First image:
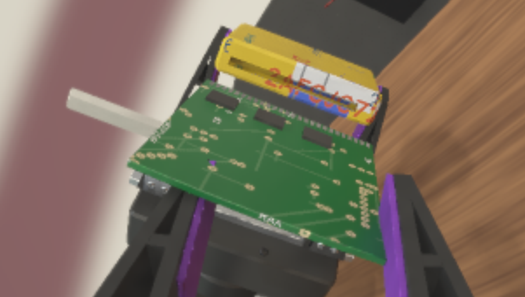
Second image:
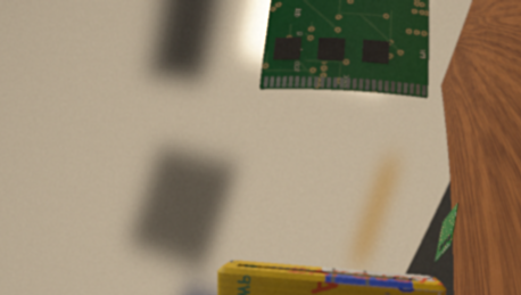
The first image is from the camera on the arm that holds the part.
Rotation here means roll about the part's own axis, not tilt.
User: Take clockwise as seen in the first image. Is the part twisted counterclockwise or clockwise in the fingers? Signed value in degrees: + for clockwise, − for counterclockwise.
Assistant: 17
